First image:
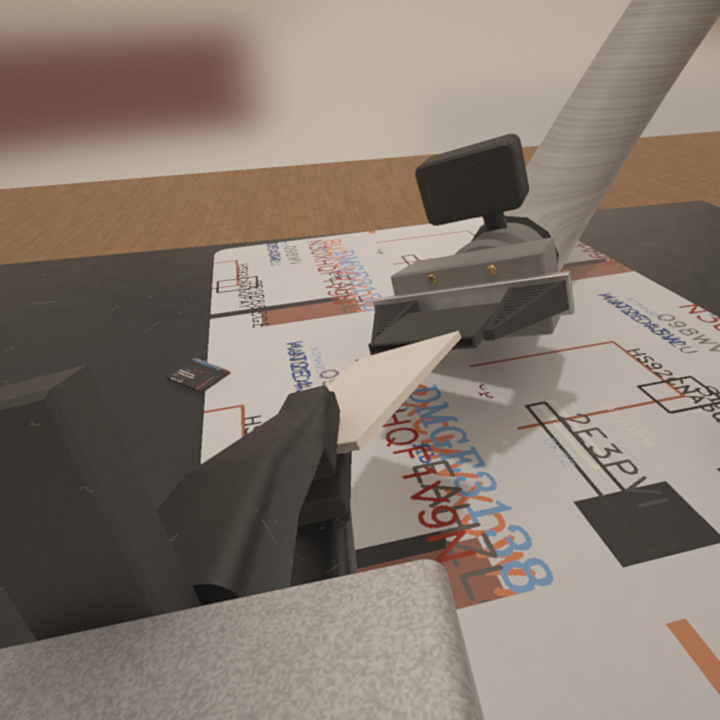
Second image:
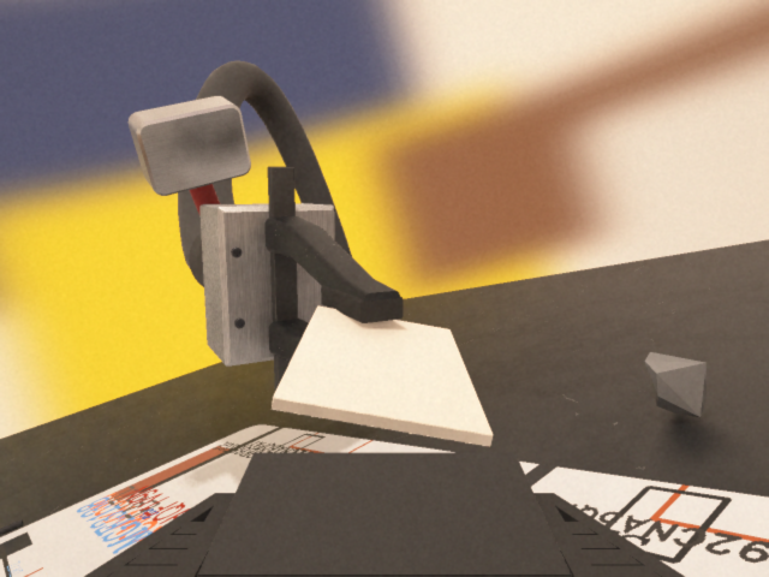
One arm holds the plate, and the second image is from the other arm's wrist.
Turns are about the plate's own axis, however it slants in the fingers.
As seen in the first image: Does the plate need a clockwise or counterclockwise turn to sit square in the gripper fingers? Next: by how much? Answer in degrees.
10° clockwise
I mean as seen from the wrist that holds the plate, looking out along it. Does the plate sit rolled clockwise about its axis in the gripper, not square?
no
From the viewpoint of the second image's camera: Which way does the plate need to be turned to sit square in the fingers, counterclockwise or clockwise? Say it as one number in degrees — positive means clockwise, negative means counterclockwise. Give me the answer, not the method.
-10
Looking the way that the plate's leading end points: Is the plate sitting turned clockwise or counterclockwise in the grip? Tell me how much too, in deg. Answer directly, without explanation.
10° counterclockwise
